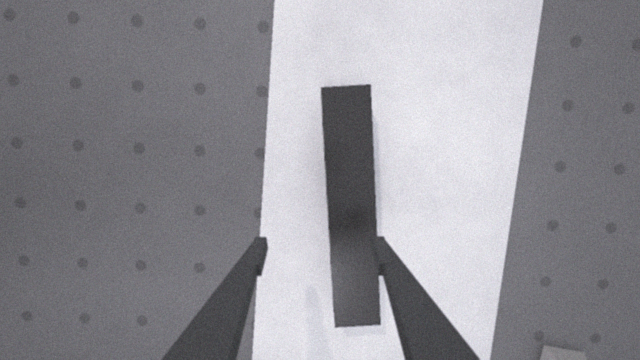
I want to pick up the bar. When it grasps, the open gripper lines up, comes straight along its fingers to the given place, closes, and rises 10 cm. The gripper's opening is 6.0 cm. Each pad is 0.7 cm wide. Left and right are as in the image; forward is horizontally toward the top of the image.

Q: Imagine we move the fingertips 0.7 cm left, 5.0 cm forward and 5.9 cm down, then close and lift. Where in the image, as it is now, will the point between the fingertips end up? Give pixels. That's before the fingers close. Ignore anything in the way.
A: (311, 157)

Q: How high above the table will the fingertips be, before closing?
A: 0.4 cm

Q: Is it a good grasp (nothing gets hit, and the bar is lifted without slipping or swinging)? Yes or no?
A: No
